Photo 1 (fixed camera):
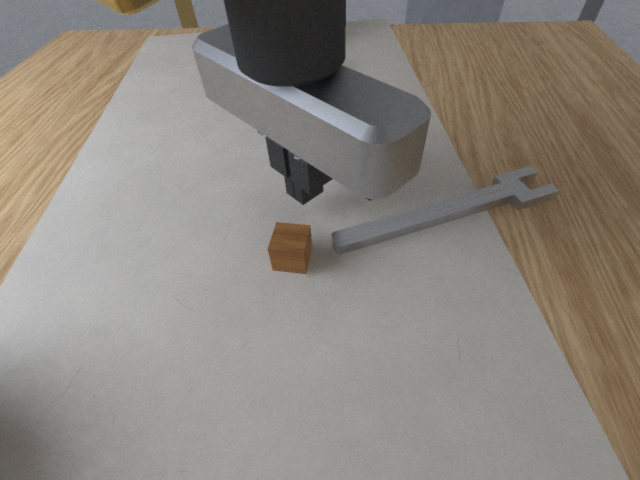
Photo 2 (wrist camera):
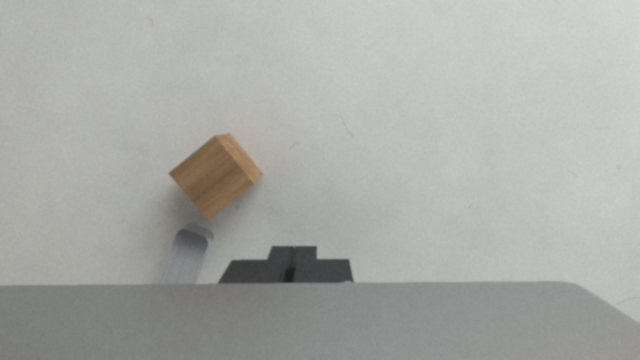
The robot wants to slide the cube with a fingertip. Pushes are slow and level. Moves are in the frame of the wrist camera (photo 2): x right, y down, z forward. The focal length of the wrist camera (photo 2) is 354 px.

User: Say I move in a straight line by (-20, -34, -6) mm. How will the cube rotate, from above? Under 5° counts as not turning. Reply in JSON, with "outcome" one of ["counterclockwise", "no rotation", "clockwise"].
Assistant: {"outcome": "counterclockwise"}
